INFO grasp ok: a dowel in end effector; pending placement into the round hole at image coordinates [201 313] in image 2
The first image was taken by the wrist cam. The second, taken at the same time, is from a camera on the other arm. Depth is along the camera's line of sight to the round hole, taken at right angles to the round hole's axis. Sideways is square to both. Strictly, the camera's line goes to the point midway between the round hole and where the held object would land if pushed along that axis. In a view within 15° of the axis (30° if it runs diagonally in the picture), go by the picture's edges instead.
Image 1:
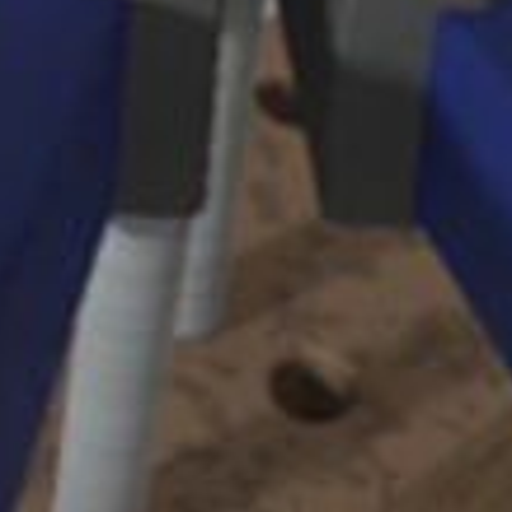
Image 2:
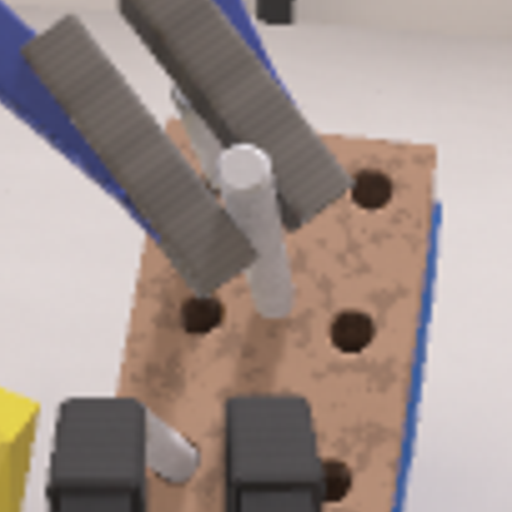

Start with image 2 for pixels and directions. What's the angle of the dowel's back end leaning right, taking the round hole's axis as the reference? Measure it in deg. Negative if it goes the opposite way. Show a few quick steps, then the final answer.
Tip at [274, 300]
50 mm back along its center line: [252, 209]
If it were straight, that would be at [238, 211]
The difference has a component of 13.3 px right
At about 7.29 px/mm, that's 13.3 / 7.29 = 1.8 mm
Its back end leans asin(1.8 / 50) = 2° that way, so its tip points left
Answer: +2
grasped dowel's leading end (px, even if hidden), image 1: [183, 314]
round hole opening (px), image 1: [313, 384]
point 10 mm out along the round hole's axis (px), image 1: [331, 307]
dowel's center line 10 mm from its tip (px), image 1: [192, 234]
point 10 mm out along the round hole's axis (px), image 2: [192, 299]
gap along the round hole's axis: 0.8 mm
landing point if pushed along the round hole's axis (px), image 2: [275, 301]
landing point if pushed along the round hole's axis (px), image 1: [182, 320]

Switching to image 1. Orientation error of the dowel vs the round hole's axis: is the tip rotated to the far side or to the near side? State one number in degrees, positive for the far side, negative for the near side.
-1
